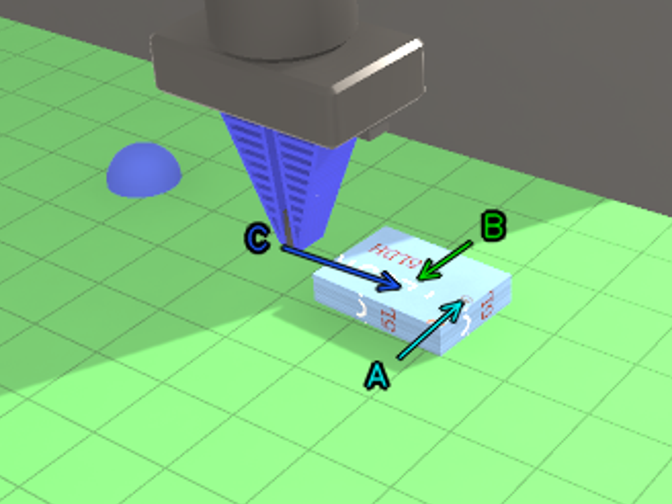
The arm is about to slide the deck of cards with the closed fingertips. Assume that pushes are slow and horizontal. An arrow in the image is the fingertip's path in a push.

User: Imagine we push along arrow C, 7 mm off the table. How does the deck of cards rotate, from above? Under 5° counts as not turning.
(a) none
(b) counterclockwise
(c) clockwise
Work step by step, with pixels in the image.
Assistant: The push goes from (283, 247) to (397, 286).
In the image, it goes mostly right.
The center of mass is at (411, 287).
The push's line passes through the center of mass.
Pushing right, through the center of mass, slides it with almost no turn.
Answer: a
